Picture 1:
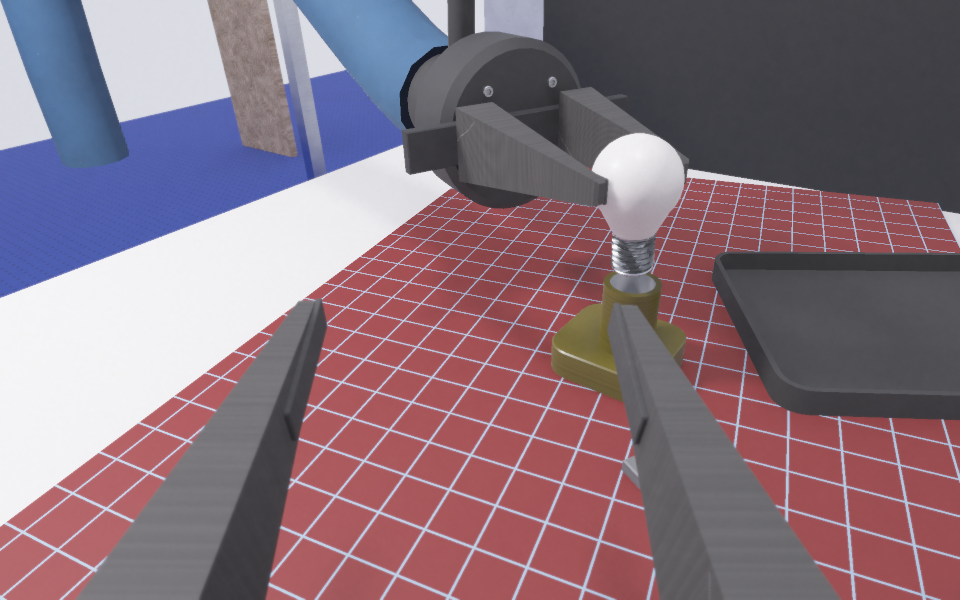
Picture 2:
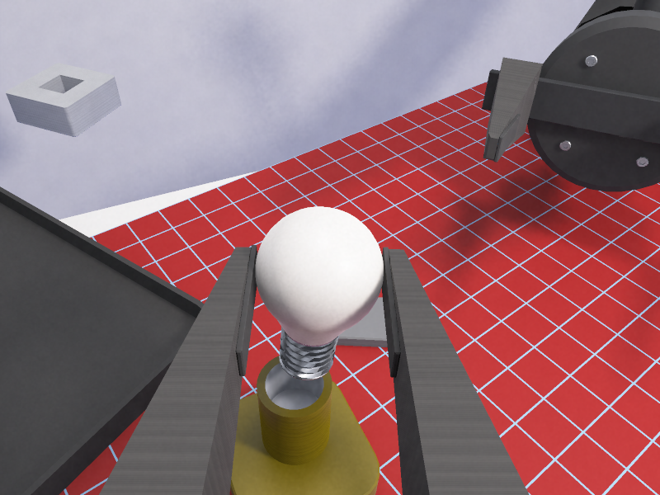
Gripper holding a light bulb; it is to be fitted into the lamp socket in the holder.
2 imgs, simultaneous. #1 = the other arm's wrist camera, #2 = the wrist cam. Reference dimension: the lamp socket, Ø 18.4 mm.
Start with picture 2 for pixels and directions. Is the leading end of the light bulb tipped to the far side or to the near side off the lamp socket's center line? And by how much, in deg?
2 degrees to the near side
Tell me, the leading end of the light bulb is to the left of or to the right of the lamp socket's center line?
right
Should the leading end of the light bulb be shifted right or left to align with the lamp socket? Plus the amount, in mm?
4 mm left
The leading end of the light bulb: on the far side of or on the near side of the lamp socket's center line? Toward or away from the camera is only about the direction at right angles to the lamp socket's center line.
far side
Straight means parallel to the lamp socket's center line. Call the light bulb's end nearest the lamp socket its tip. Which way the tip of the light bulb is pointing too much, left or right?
It points too much to the left.
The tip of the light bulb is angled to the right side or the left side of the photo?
It is angled to the left side.
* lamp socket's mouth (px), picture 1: (632, 282)
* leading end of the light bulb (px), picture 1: (632, 266)
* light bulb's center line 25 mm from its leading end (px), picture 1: (635, 210)
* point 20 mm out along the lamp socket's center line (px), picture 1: (637, 238)
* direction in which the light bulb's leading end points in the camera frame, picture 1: [0.11, 0.81, 0.58]
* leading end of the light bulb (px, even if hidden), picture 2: (305, 358)
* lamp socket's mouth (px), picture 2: (294, 383)
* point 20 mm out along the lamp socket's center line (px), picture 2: (293, 344)
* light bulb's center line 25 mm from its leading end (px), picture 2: (314, 302)
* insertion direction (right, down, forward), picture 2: [-0.03, 0.73, 0.68]
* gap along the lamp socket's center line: 10 mm
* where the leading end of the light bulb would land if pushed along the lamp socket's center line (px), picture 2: (305, 376)
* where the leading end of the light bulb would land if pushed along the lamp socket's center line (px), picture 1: (629, 287)
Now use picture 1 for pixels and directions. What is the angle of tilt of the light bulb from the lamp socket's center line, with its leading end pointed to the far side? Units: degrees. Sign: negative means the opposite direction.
5
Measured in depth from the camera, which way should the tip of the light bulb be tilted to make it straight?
Toward the camera
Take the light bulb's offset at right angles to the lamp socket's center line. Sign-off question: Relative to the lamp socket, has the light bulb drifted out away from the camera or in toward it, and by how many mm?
In toward the camera, 4 mm
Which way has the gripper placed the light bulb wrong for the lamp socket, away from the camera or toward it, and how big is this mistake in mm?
Toward the camera, 4 mm.
